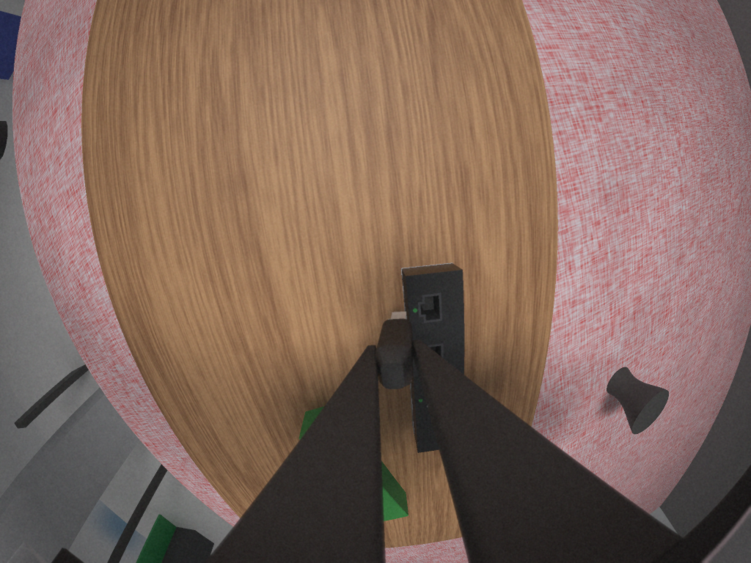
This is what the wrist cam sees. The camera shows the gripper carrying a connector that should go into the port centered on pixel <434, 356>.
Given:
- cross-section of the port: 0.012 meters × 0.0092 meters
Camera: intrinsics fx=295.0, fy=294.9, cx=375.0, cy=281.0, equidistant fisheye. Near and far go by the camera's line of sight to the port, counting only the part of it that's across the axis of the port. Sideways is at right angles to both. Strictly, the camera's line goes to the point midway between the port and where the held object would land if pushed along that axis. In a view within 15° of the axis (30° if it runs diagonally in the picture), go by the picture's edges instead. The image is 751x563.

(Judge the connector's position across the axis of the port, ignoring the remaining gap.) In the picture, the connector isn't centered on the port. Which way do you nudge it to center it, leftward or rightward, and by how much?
Rightward, 10.4 mm
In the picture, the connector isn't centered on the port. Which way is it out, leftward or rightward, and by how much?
Leftward, 10.4 mm
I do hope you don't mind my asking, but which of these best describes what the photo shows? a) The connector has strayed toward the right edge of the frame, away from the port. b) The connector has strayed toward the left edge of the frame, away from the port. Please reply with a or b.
b
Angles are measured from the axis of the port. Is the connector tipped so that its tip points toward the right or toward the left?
Its tip points toward the right.
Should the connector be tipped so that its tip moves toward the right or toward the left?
Its tip should move toward the left.
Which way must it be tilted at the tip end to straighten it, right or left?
left
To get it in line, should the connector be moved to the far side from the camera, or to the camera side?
To the far side from the camera, 24.9 mm.
